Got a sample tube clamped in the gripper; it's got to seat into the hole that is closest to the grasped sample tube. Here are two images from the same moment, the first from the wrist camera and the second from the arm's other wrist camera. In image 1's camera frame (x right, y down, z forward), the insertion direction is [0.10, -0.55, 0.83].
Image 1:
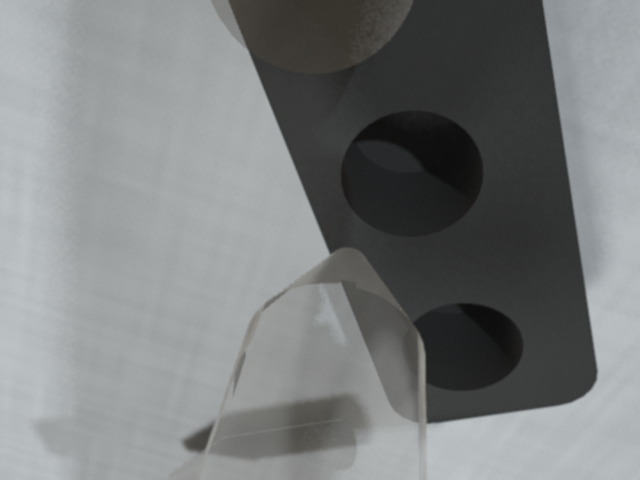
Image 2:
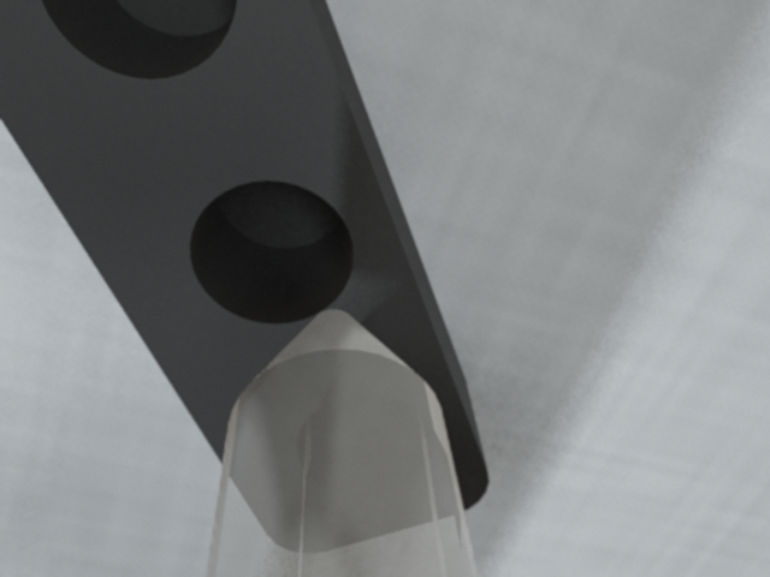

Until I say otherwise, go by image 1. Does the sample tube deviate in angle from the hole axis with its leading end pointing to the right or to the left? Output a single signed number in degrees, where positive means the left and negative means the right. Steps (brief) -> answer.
Leading end at (348, 262)
30 mm back along its center line: (326, 399)
If it were straight, that would be at (332, 400)
The difference has a component of 5.9 px to the left
At about 7.92 px/mm, that's 5.9 / 7.92 = 0.7 mm
Its back end leans asin(0.7 / 30) = 1° that way, so its leading end points to the right
=> -1
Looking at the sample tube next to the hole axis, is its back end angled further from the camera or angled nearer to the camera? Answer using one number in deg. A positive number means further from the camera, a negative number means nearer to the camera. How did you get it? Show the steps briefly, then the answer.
If it were straight, the sample tube would be seen about 36° from end-on
It's seen about 35° from end-on
Its back end leans 36 - 35 = 1° nearer to the camera, so its leading end points further from the camera
=> -1
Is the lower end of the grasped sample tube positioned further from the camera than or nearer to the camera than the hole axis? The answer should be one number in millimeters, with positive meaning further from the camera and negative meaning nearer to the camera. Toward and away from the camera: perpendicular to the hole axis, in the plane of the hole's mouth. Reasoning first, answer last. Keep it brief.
Image 1: leading end at (348, 262), hole at (411, 177)
Image 2: leading end at (333, 327), hole at (272, 256)
Let g be the gap along the axis, d the offset away from image 1's camera, and s the offset to the right in image 1
s ≈ -10.7 mm
In image 1 it looks 13.5 mm out along the axis: 0.46 g + 0.88 d + 0.08 s = 13.5
In image 2 it looks 8.6 mm out along the axis: 0.48 g - 0.85 d + 0.2 s = 8.6
Solving: g = 26.6 mm, d = 2.4 mm
=> 2.4
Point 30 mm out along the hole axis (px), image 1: (414, 265)
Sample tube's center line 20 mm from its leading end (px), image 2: (336, 423)
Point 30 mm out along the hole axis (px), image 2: (256, 359)
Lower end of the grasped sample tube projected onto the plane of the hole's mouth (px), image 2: (334, 240)
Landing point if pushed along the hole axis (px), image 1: (356, 186)
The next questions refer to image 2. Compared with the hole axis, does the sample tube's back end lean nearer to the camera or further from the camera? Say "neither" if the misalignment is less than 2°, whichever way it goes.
neither
